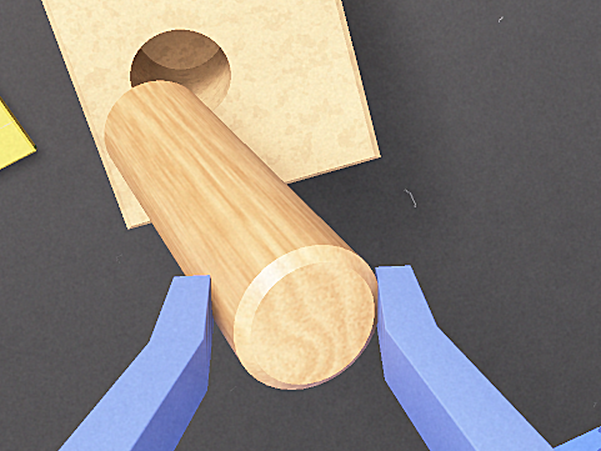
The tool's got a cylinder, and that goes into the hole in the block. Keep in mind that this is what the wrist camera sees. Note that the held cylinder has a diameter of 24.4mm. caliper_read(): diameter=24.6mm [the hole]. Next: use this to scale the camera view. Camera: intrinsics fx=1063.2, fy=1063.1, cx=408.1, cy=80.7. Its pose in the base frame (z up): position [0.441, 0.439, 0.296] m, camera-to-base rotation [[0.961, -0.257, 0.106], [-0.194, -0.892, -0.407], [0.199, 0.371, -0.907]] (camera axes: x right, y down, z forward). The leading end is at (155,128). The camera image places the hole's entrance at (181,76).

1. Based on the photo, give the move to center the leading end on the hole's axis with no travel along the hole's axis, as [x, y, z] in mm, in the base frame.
[7.7, 5.0, 0.0]
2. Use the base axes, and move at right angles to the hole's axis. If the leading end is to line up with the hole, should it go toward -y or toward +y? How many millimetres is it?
5.0 mm +y
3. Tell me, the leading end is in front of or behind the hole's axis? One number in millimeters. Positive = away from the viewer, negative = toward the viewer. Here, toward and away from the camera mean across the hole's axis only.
+7.1
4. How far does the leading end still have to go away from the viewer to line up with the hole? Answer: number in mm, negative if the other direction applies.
-7.1
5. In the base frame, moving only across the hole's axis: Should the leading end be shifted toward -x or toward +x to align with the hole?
+x
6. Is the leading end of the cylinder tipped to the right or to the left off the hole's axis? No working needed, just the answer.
left
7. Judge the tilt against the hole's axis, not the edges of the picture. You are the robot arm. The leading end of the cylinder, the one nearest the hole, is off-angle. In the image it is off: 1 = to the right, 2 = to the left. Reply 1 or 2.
2
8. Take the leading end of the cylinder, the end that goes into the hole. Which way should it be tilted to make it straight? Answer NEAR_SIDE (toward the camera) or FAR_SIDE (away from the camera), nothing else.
NEAR_SIDE
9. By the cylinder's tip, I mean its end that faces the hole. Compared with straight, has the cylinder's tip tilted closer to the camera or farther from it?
Farther from the camera.
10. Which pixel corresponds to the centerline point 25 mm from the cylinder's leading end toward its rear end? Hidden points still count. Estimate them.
(182,162)
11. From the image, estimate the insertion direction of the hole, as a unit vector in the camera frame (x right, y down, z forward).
[-0.20, -0.37, 0.91]
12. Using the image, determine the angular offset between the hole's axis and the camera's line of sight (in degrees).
21.5
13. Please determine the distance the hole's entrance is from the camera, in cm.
27.0 cm
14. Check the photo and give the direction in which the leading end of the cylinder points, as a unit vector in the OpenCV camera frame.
[-0.44, -0.26, 0.86]
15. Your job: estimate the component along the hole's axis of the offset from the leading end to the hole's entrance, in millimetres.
15.9
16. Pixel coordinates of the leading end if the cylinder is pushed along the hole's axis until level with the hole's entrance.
(156,102)
